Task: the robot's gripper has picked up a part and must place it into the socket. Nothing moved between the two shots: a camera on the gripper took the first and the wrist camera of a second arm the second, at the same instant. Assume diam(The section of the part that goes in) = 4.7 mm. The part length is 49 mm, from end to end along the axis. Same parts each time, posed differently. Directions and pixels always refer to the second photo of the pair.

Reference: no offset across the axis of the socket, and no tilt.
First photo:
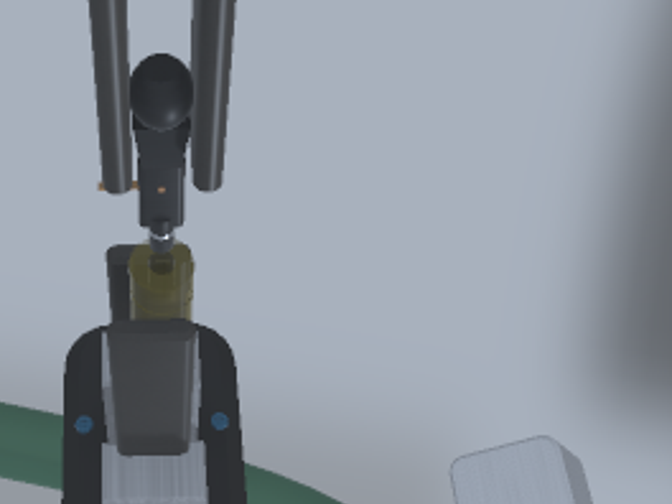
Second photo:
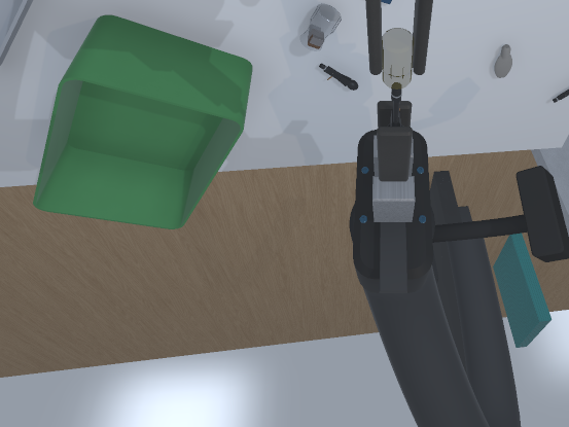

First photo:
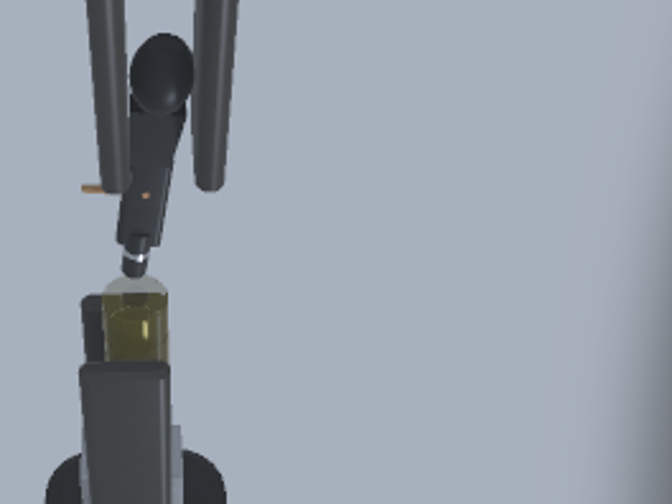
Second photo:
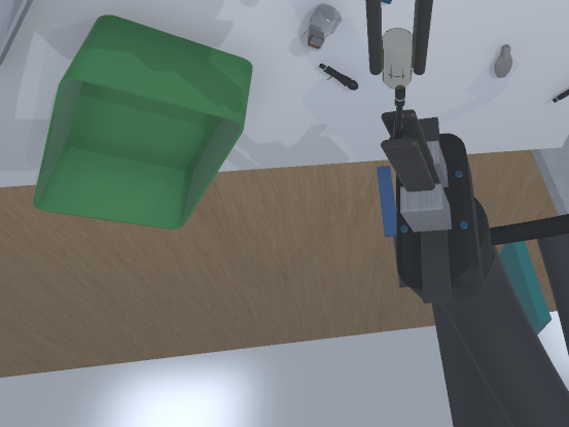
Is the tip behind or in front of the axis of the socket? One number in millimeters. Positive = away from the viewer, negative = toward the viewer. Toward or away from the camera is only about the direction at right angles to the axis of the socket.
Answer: 0.1
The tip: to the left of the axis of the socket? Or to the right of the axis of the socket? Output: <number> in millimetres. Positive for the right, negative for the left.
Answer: 1.7

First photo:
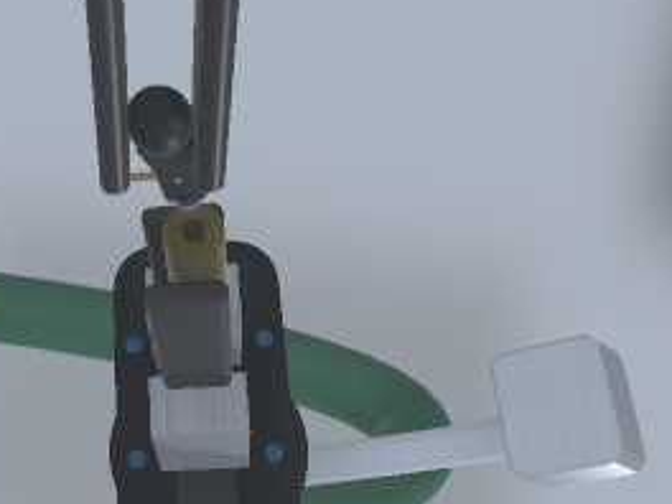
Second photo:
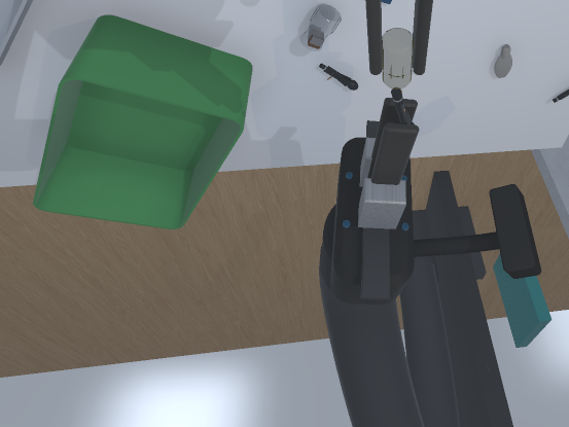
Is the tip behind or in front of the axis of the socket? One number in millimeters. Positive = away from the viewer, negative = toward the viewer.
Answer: 0.1
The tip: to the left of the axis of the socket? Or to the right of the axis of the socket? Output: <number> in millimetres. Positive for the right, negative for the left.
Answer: -0.2

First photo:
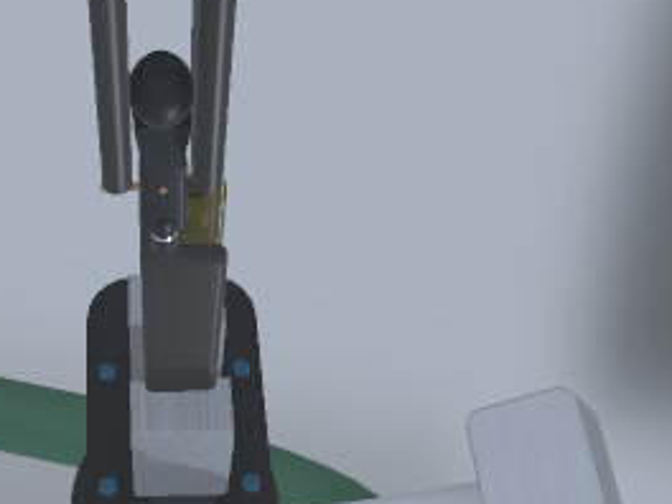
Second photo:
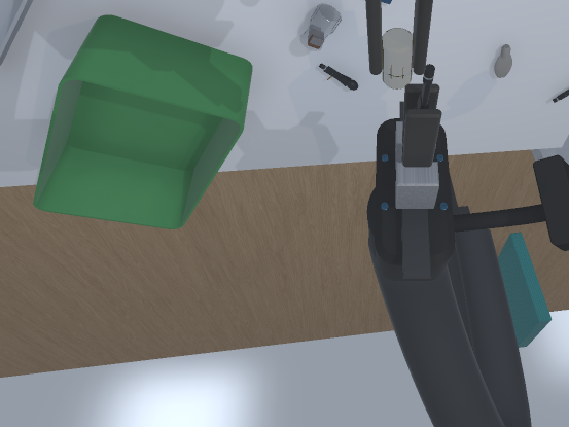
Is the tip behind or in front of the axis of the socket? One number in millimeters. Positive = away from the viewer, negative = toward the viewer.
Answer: 7.9
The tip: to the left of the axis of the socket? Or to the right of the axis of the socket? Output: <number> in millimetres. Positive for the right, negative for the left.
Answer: 14.0
